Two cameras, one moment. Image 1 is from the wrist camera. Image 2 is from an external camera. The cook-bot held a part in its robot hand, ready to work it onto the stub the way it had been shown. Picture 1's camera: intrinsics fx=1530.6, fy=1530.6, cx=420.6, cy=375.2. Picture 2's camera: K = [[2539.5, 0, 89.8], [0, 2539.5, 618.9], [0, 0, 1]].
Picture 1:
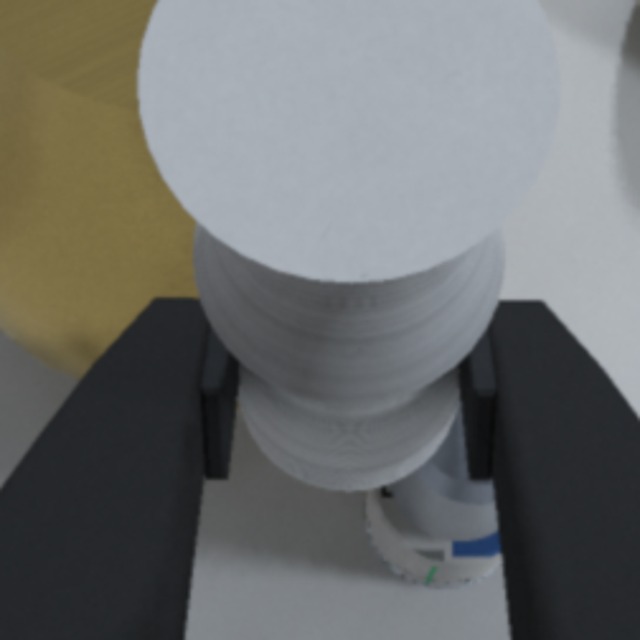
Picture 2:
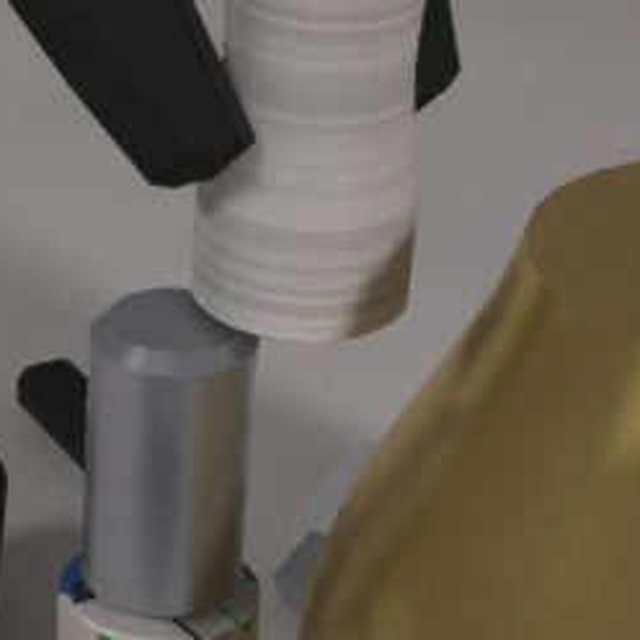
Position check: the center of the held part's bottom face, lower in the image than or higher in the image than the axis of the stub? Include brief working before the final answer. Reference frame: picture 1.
Leading end at (349, 381), stub at (480, 418)
Gap along the axis ≈ 1.1 mm
Pushed straight on, it lands at (349, 383)
Its miss has a component of 32.8 px toward the top of the picture
Scale that way ≈ 8.38 px/mm
Offset = 32.8 / 8.38 = 3.9 mm
Final answer: higher
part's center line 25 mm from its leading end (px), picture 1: (349, 324)
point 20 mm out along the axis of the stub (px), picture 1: (497, 378)
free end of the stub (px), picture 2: (175, 319)
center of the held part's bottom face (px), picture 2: (298, 291)
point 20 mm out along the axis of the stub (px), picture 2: (184, 160)
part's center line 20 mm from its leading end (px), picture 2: (312, 133)
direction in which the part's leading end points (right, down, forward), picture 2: [-0.03, 0.82, 0.57]
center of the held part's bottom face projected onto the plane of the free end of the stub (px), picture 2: (298, 299)
